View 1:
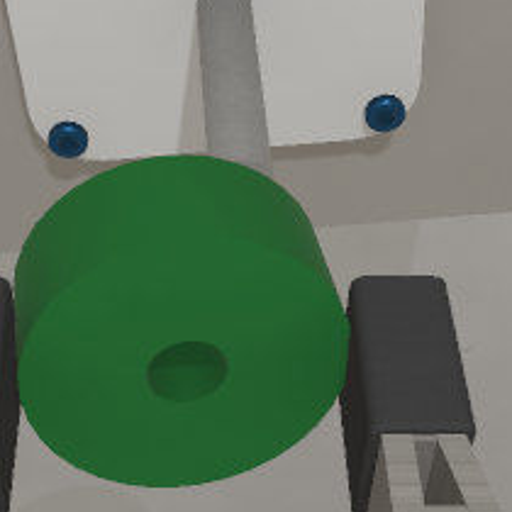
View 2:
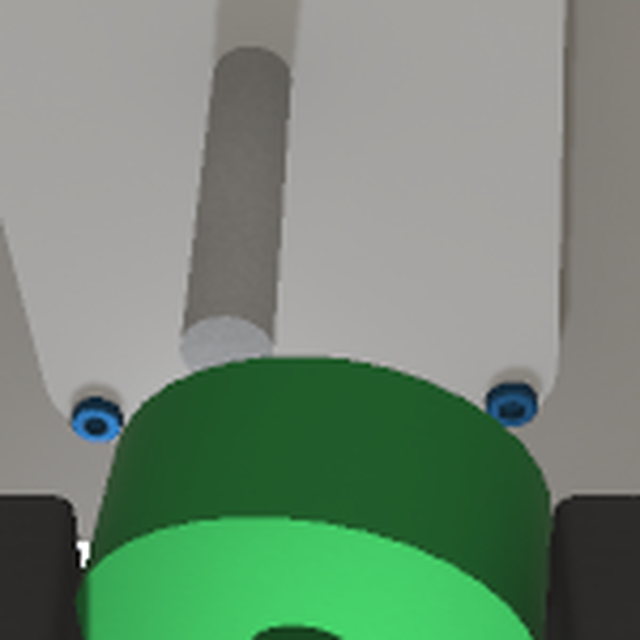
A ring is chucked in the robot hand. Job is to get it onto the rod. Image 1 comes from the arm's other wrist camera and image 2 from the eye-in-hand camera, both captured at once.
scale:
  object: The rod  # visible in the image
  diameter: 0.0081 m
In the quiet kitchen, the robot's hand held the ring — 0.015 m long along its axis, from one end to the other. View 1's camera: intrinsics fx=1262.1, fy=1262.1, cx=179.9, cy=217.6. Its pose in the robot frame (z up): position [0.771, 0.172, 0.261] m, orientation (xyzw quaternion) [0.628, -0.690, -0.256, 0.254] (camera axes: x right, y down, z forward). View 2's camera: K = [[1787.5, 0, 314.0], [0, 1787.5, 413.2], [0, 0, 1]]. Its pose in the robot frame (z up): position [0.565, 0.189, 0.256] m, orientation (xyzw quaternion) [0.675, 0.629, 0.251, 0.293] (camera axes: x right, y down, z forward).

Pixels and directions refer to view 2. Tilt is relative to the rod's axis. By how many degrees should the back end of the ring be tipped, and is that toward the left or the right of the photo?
6°, toward the right.

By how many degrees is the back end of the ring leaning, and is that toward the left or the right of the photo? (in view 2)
6°, toward the left.

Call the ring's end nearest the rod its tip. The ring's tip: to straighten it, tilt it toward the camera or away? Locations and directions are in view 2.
Away, by 6°.

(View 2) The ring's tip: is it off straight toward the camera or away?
Toward, by 6°.

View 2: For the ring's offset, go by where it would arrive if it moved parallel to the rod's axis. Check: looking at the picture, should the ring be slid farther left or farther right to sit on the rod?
Farther left

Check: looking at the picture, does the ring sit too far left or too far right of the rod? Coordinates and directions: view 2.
Too far right

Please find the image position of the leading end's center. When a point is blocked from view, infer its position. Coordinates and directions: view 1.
(168, 282)

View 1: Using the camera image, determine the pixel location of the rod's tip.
(241, 184)

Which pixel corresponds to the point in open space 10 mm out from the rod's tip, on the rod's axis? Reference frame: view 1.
(247, 240)

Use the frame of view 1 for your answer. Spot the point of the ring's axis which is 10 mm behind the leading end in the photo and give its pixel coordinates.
(180, 341)

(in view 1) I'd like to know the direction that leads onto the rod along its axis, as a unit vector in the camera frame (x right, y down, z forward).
[-0.03, -0.67, 0.74]

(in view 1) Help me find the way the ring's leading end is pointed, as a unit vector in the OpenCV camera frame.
[-0.14, -0.59, 0.80]

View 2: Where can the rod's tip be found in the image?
(226, 351)

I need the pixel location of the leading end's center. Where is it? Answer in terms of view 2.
(331, 497)

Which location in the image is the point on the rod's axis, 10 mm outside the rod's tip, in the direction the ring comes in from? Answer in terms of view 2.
(219, 434)

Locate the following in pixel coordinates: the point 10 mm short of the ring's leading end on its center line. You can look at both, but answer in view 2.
(313, 603)

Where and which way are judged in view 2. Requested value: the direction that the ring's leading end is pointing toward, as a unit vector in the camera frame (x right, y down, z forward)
[0.14, -0.77, 0.62]

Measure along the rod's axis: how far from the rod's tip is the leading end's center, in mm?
16.7 mm

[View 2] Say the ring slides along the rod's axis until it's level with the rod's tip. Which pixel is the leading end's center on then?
(335, 353)

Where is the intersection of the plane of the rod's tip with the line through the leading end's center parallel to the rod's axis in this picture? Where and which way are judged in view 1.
(165, 186)

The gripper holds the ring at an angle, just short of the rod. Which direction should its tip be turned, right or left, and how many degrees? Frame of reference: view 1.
Right, 7 degrees
